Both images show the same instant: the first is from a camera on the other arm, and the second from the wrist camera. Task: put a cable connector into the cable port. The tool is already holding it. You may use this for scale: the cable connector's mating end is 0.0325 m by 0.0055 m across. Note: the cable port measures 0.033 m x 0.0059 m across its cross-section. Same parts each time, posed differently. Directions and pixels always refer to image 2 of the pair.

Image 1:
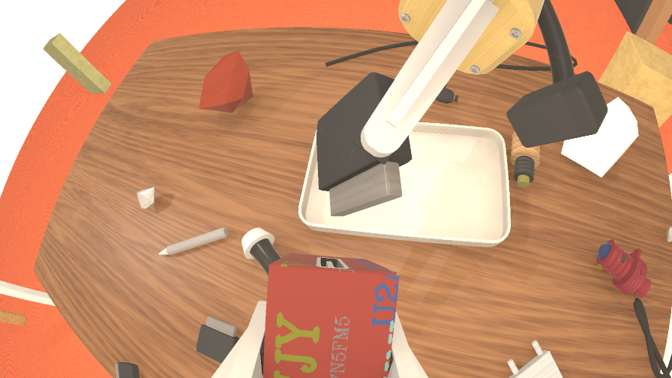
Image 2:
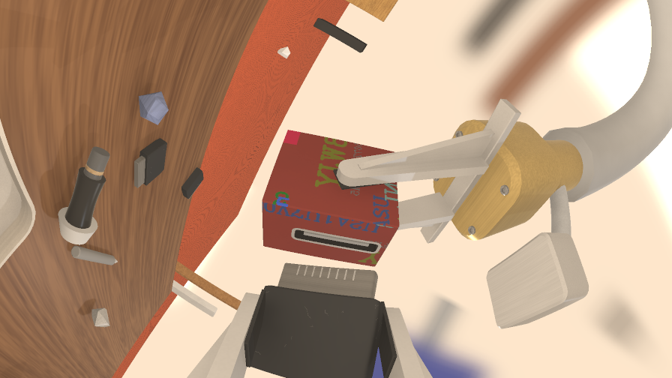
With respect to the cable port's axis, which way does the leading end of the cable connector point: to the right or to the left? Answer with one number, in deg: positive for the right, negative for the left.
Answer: 6

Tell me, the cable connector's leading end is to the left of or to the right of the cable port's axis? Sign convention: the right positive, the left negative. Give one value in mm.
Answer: -1.2

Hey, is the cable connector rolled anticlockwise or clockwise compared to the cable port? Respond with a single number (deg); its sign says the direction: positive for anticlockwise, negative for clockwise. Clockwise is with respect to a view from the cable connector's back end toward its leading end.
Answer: 27

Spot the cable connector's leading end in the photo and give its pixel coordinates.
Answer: (329, 269)

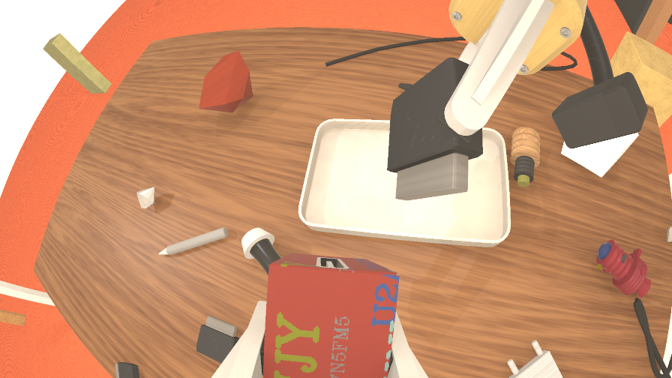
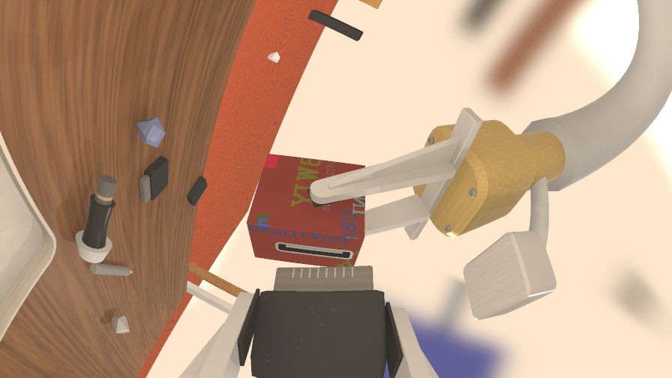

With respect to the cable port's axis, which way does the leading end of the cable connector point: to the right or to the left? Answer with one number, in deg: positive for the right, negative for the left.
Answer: -1

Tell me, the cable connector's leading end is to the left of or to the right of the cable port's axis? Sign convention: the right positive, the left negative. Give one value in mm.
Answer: 4.7

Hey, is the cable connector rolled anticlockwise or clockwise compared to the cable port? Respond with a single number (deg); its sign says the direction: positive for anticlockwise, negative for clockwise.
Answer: 14

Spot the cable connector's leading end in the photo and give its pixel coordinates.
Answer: (324, 270)

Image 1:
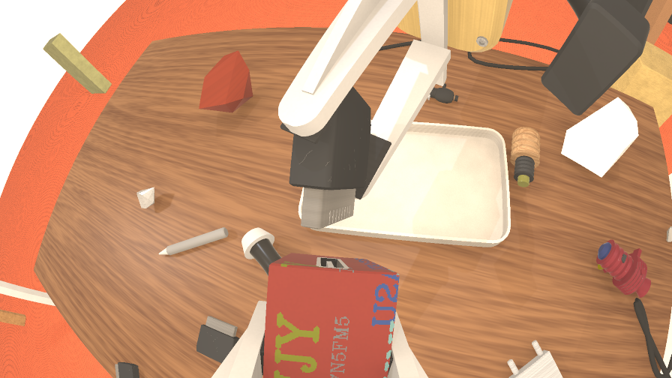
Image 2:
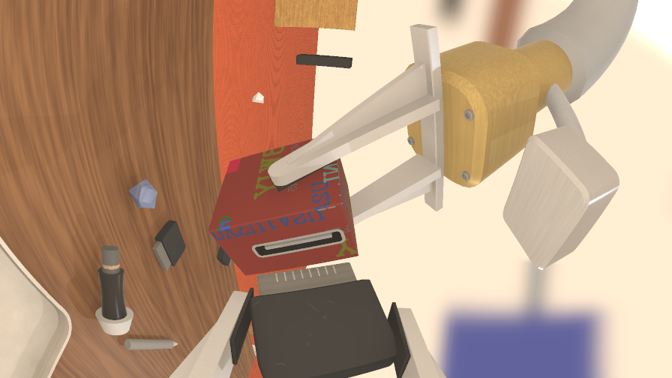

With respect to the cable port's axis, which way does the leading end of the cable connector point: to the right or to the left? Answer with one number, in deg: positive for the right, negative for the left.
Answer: -12

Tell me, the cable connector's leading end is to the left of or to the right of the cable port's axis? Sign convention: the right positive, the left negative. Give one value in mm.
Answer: 2.5

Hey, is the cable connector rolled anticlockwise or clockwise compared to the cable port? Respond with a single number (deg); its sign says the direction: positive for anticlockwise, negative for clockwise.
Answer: -20

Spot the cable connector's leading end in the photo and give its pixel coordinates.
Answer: (304, 273)
